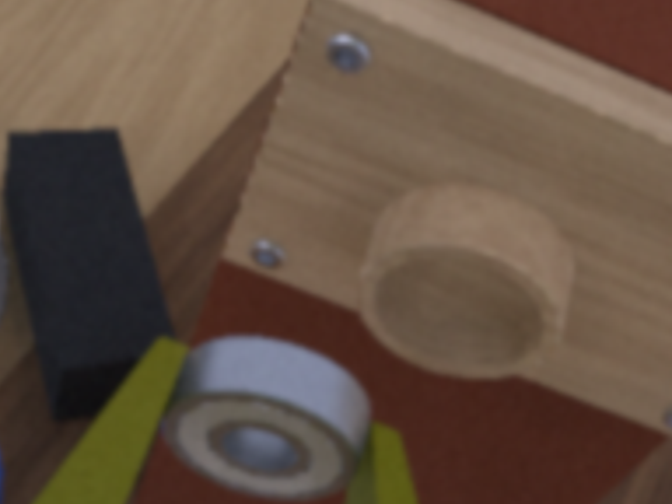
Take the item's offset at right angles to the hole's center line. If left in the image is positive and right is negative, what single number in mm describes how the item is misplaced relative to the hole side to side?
+17.1 mm
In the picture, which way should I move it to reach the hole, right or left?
right
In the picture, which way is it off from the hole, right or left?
left
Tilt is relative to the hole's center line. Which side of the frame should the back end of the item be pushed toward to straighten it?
Left
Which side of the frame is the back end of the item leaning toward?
Right
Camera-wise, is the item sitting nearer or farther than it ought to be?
nearer
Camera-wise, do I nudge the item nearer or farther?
farther
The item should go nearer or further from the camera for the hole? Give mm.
Further, 6.6 mm.
